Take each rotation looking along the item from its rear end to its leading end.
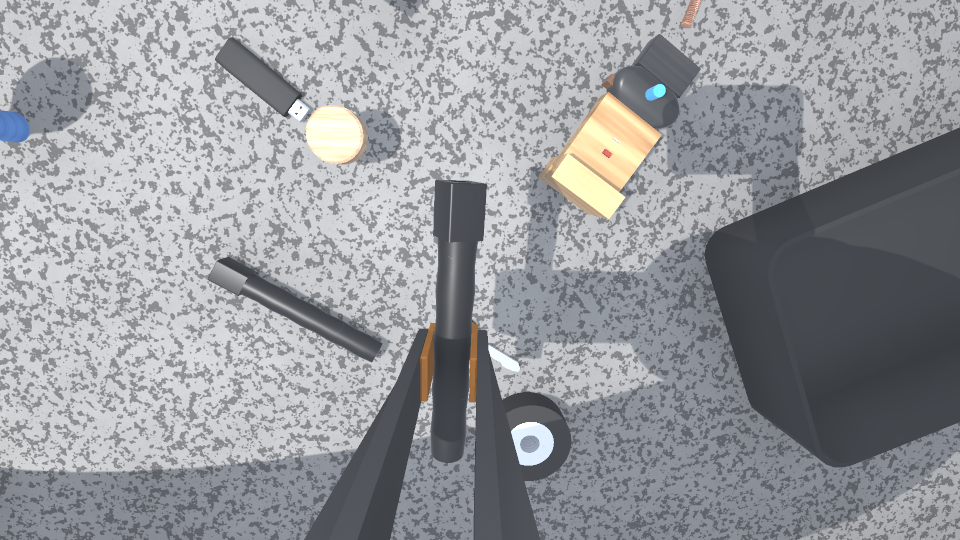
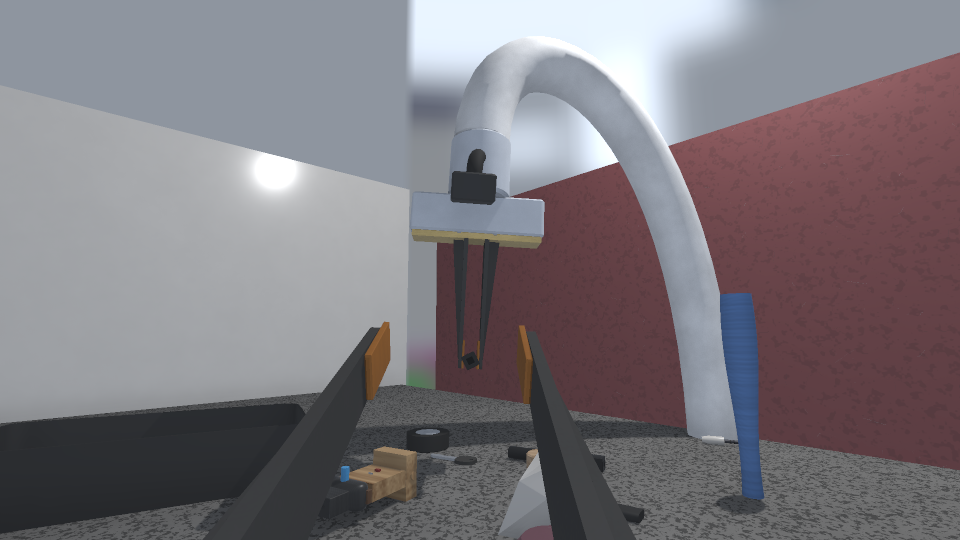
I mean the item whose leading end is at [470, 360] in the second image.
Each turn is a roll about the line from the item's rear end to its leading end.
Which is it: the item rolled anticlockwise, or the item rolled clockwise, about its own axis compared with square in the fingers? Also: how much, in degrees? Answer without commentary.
clockwise, 30 degrees
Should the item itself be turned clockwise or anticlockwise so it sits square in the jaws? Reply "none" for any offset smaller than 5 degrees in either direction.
anticlockwise
